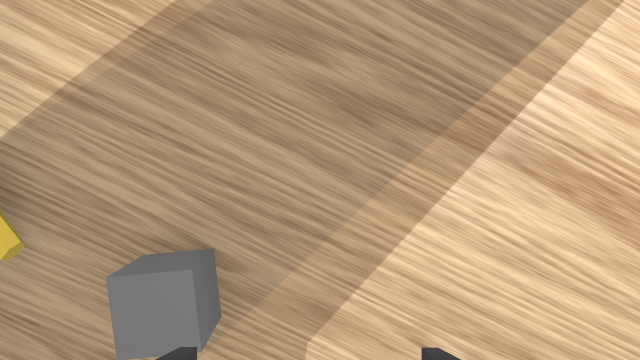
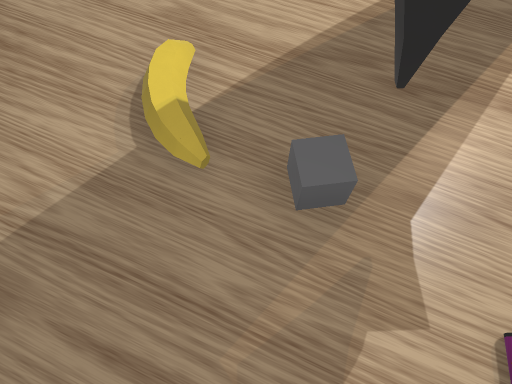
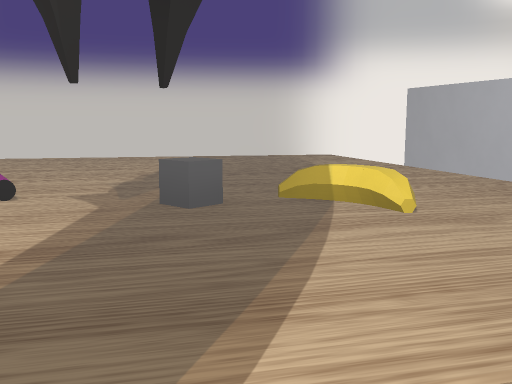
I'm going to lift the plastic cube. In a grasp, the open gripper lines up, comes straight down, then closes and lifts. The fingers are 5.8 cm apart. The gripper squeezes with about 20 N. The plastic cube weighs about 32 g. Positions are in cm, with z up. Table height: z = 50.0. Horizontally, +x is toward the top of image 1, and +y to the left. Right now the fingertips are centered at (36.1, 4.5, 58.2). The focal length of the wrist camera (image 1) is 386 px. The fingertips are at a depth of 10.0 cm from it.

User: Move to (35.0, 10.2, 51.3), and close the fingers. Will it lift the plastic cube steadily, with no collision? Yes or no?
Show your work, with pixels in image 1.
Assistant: Open fingertips: (112, 297) and (246, 297)
Their height above the table: 1.3 cm
Way in: clear.
The fingers overlap it by 2.0 cm from their tips.
Width at the pads: 3.3 cm
Once gripped, the pads press on it about 5° from head-on.
Weight: about 32 g
Center of mass: (169, 299), 0.1 cm horizontally from the middle of where it's gripped
The pads can hold that.
Answer: Yes
